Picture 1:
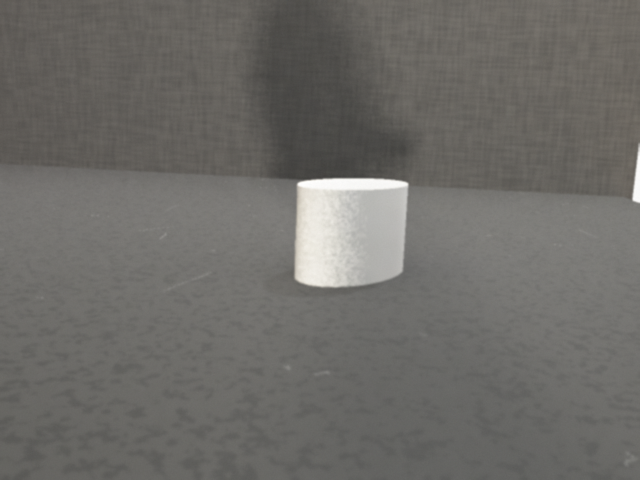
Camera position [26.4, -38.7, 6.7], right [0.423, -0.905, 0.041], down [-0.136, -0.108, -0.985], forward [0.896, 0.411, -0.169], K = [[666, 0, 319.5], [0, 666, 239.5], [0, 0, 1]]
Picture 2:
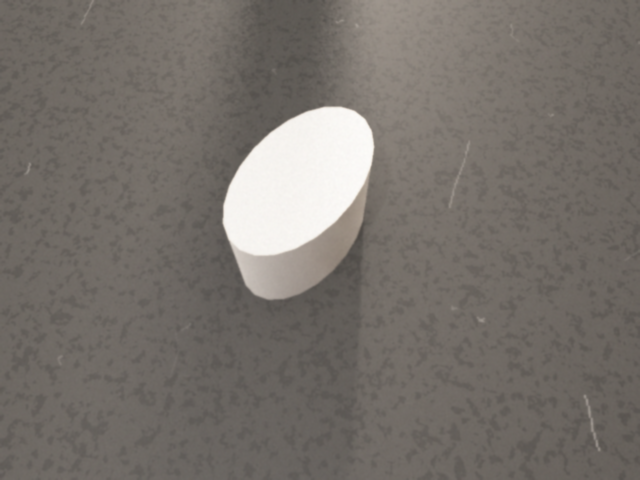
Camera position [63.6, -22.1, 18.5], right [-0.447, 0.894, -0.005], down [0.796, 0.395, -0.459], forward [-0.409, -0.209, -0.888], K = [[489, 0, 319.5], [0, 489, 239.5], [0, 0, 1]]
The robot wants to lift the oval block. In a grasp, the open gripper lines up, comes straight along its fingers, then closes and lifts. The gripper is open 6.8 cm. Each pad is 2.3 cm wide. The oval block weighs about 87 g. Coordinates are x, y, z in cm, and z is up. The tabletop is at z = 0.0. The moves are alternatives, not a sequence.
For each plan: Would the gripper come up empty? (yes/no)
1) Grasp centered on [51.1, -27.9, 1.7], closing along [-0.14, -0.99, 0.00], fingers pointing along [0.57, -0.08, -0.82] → yes
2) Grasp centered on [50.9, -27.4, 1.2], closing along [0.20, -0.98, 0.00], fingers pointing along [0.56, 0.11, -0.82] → yes
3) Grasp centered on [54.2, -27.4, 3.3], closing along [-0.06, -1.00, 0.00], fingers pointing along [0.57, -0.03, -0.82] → no
